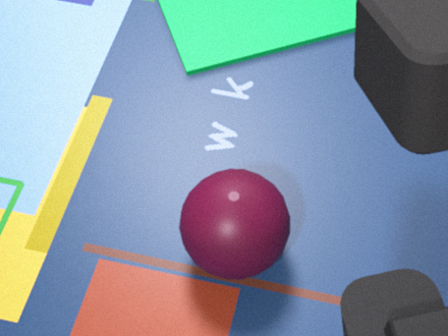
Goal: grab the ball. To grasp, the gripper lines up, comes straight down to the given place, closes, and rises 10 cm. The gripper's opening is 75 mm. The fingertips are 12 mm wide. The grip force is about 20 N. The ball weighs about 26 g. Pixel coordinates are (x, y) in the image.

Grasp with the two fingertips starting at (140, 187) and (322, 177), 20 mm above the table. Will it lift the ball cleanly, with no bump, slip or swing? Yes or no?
No
